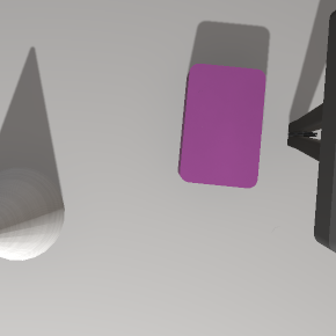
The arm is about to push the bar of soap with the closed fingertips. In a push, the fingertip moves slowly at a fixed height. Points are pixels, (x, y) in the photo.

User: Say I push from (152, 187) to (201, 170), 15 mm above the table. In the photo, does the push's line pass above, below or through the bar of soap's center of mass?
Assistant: Below it

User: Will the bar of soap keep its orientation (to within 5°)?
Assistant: No
